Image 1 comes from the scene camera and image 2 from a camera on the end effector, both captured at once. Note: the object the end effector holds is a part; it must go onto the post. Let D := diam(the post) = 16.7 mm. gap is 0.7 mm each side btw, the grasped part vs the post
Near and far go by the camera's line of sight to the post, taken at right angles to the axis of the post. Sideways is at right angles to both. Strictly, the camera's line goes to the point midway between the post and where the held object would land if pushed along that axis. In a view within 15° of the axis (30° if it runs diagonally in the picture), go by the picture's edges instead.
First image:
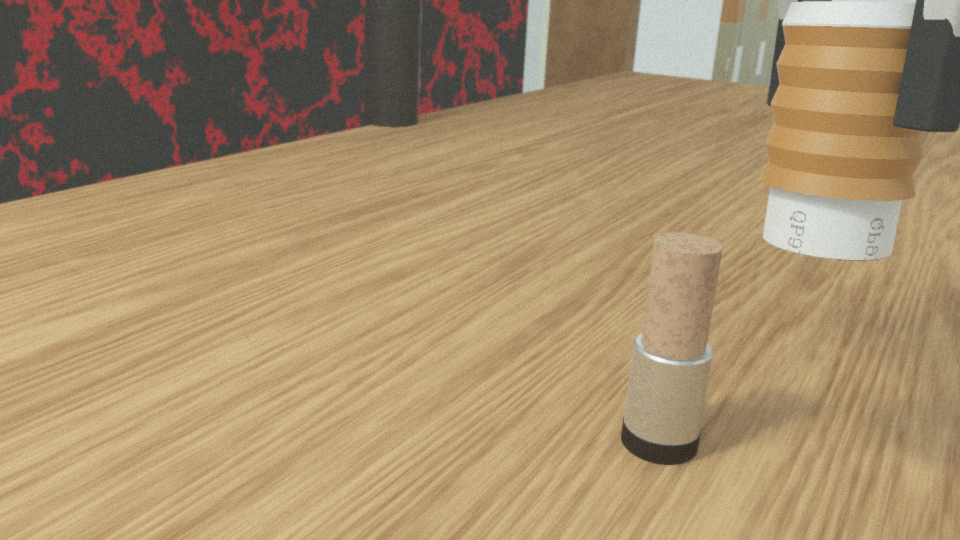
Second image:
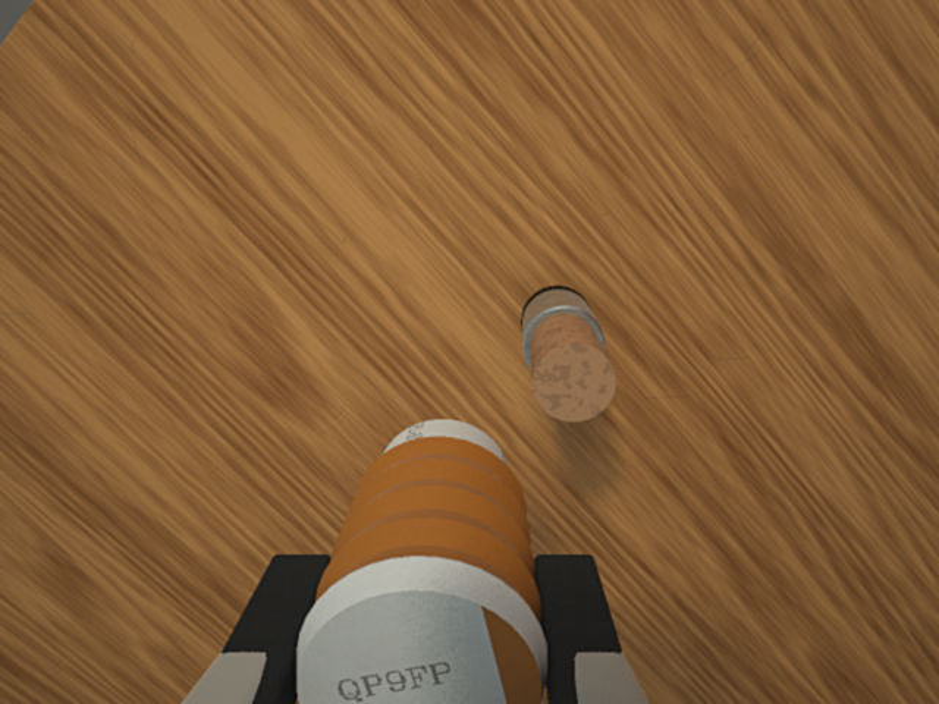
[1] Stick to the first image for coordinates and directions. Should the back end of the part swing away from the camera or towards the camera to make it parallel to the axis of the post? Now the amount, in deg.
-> Towards, 3°

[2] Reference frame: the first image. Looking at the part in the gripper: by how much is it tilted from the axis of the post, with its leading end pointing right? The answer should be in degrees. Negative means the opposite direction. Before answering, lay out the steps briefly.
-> Leading end at (825, 244)
50 mm back along its center line: (865, 9)
If it were straight, that would be at (875, 9)
The difference has a component of 8.2 px left
At about 5.41 px/mm, that's 8.2 / 5.41 = 1.5 mm
Its back end leans asin(1.5 / 50) = 2° that way, so its leading end points right
So: 2

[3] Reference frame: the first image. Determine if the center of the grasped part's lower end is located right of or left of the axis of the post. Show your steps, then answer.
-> Leading end at (825, 244), post at (688, 243)
Gap along the axis ≈ 7.5 mm
Pushed straight on, it lands at (818, 276)
Its miss has a component of 133.8 px right
Scale that way ≈ 4.45 px/mm
Offset = 133.8 / 4.45 = 30.1 mm
So: Right

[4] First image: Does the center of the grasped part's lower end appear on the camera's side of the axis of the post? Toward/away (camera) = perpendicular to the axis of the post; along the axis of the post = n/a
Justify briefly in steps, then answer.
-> The first image: leading end at (825, 244), post at (688, 243)
The second image: leading end at (443, 479), post at (574, 383)
Let g be the gap along the axis, d the offset away from the first image's camera, and s the offset to the right in the first image
s ≈ 30.1 mm
In the first image it looks 3.6 mm out along the axis: 0.95 g + 0.3 d - 0.02 s = 3.6
In the second image it looks 11.8 mm out along the axis: 0.34 g + 0.76 d + 0.56 s = 11.8
Solving: g = 7.6 mm, d = -10.1 mm
So: Yes
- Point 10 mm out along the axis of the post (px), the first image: (694, 204)
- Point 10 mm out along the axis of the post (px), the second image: (578, 401)
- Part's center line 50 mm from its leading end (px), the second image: (420, 686)
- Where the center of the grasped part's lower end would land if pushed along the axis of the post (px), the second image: (448, 462)
